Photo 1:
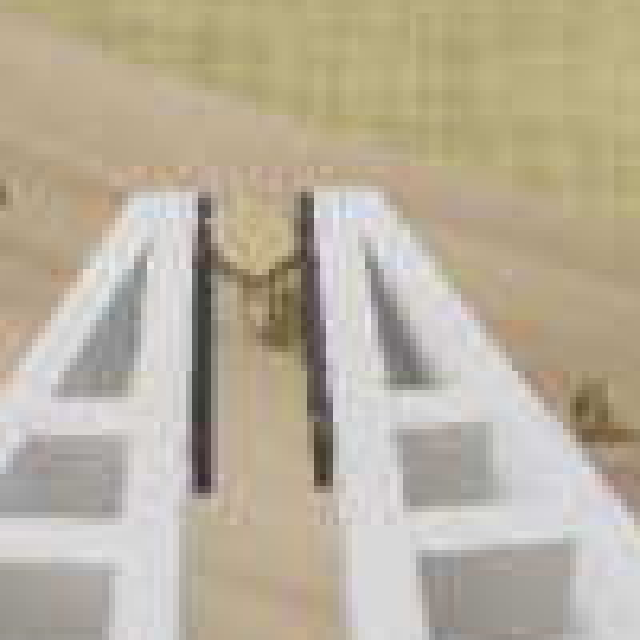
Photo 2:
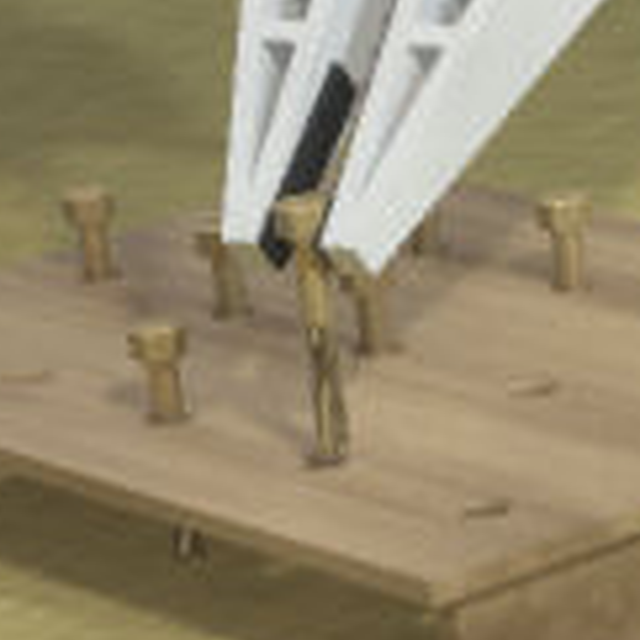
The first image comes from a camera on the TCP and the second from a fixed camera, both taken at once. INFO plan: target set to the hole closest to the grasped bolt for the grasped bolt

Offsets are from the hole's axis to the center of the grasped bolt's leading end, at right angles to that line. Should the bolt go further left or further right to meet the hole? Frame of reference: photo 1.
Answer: right
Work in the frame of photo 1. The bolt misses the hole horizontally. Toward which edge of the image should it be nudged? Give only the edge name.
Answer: right
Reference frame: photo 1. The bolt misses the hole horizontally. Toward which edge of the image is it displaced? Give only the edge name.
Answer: left
